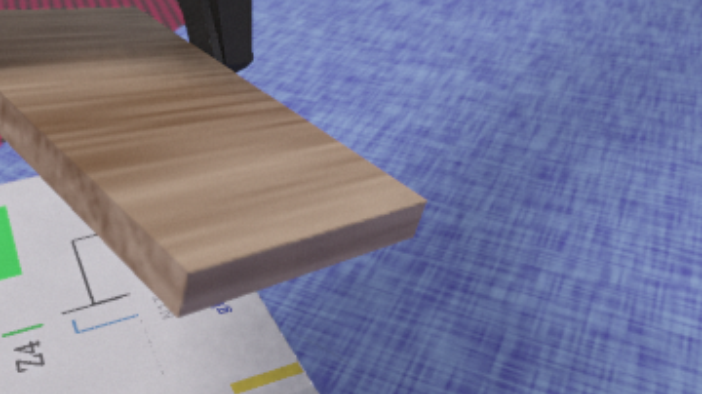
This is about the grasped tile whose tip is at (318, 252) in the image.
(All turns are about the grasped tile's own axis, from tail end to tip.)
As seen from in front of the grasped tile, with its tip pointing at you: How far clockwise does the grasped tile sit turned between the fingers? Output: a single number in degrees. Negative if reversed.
+2.3
